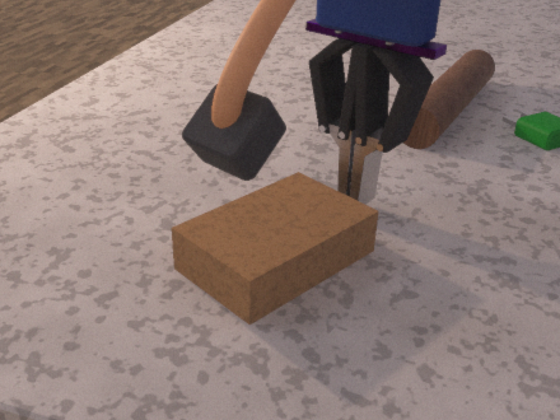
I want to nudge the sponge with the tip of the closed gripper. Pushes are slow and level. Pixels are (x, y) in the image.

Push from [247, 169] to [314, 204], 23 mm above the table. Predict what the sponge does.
It slides, and turns clockwise by about 25° (seen from above).
